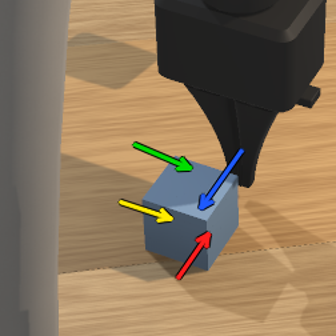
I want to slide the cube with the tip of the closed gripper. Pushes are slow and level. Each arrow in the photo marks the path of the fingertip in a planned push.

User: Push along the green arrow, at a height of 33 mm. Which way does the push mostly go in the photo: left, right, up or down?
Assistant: right

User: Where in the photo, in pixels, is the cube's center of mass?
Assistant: (191, 212)

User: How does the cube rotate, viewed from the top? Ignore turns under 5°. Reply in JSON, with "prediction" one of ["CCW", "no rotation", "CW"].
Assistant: {"prediction": "CW"}
